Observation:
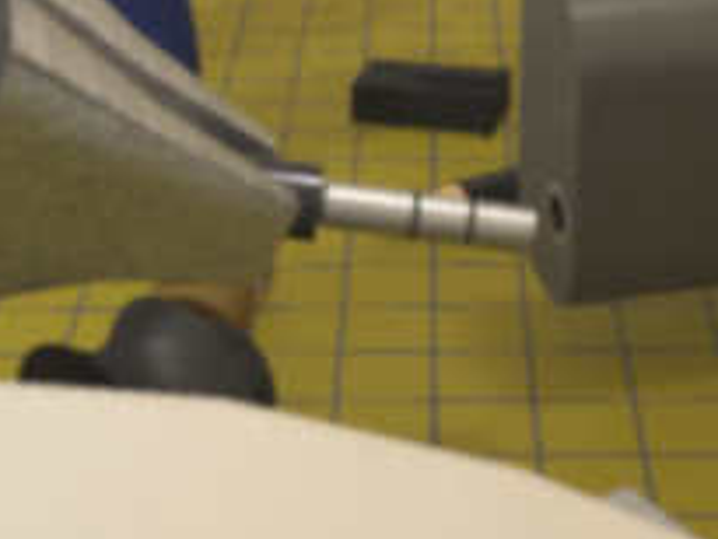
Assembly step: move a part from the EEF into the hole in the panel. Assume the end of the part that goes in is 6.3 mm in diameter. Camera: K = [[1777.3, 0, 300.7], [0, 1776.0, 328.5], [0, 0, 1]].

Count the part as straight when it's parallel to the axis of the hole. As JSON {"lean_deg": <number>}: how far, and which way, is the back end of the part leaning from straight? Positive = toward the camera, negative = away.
{"lean_deg": -5.3}
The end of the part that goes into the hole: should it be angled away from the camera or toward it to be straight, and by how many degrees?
Away from the camera, 5.3°
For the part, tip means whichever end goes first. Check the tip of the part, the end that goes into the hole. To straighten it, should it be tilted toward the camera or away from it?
Away from it
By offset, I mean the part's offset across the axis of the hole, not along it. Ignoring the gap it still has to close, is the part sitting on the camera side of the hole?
Yes
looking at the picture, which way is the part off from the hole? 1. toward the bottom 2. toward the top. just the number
1
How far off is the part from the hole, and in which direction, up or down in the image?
2.2 mm down
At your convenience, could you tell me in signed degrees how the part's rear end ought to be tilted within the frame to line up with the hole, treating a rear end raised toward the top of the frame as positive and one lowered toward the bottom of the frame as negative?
-14.0°
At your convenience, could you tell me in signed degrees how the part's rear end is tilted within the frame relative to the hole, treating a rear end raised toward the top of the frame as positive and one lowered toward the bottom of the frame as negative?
+14.0°
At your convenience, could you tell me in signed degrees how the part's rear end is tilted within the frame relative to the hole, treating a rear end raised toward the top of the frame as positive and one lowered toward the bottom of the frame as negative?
+14.0°
